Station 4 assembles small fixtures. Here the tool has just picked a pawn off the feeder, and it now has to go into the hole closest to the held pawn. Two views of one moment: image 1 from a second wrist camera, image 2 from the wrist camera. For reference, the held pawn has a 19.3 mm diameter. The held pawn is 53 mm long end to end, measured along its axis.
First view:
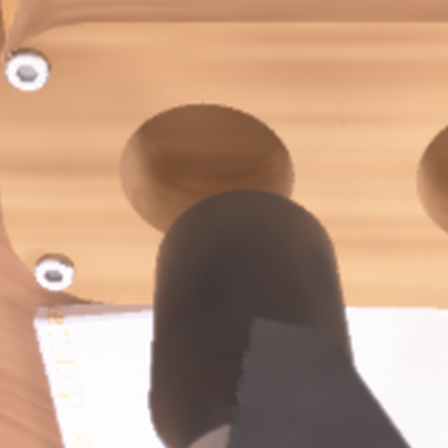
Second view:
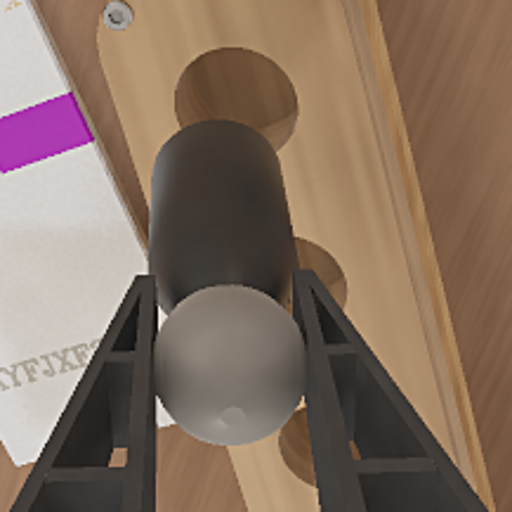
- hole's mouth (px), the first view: x=206, y=176
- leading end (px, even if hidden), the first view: x=245, y=269
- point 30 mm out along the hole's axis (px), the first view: x=185, y=356
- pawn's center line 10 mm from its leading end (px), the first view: x=248, y=316
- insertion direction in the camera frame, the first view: [0.09, -0.59, 0.80]
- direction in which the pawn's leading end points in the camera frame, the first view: [0.02, -0.42, 0.91]
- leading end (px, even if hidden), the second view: x=216, y=177
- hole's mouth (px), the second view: x=235, y=106
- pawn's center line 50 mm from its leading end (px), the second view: x=231, y=397
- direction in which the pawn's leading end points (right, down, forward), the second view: [0.02, -0.42, 0.91]
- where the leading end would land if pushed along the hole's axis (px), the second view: x=233, y=137
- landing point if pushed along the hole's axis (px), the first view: x=252, y=189
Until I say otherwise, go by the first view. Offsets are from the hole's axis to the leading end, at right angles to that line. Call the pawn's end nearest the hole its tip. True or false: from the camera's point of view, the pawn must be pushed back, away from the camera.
False
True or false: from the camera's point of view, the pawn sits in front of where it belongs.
False
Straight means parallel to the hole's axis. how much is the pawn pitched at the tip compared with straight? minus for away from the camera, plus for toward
-12°
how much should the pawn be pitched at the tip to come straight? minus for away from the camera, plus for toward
+12°
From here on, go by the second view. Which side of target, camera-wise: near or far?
Far.
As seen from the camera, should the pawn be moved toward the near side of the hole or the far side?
near
